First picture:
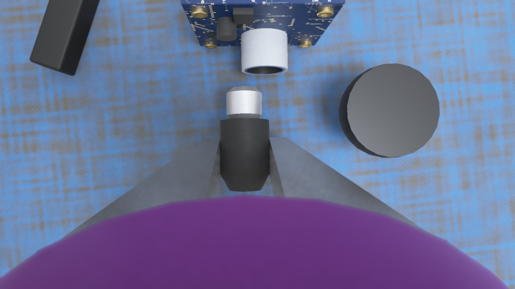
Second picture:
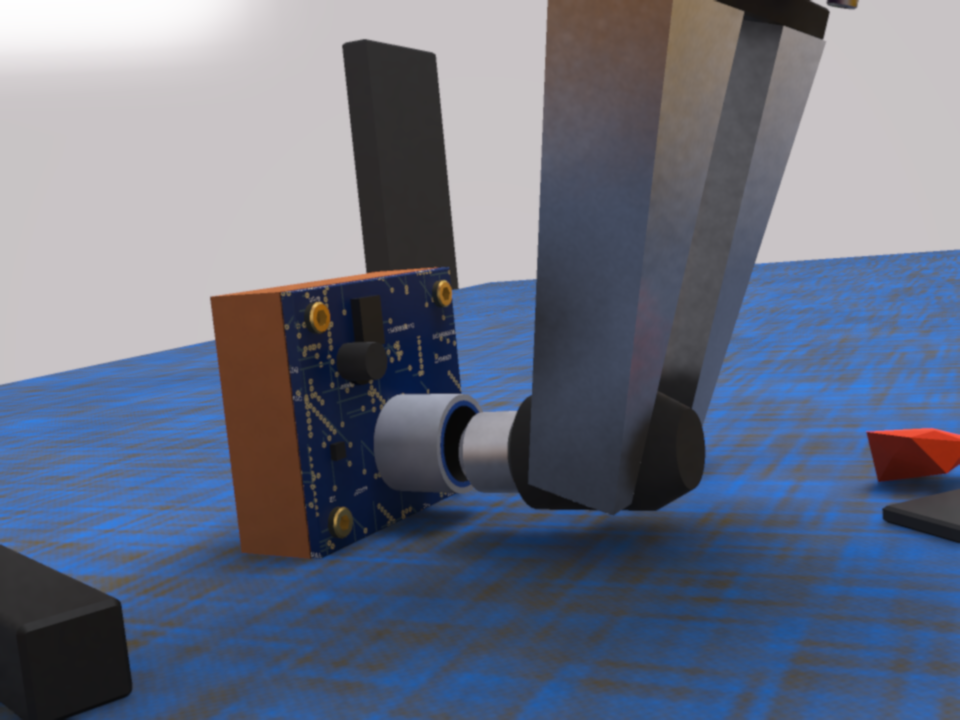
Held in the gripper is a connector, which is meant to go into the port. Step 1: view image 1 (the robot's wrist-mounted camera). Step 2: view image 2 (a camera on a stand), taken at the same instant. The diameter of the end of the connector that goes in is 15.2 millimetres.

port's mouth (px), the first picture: (264, 70)
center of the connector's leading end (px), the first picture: (243, 88)
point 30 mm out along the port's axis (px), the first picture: (265, 139)
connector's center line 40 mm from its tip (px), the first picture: (245, 181)
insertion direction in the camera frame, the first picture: [-0.02, -1.00, 0.00]
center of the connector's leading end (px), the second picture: (473, 452)
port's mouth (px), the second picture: (463, 443)
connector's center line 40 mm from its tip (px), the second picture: (671, 449)
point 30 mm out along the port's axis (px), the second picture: (600, 446)
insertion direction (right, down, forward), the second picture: [-0.86, 0.02, 0.51]
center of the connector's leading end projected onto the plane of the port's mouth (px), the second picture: (439, 451)
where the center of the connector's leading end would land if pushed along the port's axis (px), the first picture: (243, 70)
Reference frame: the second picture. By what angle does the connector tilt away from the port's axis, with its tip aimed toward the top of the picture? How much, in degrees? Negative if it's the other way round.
-2.0
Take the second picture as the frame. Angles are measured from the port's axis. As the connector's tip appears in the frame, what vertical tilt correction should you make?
Tip tilted up
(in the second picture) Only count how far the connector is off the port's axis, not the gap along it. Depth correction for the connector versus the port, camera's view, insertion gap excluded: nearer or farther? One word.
farther
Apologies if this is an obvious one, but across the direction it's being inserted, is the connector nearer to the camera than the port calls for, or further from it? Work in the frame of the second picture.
nearer
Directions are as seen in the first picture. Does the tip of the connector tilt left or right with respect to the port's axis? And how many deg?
0.0°
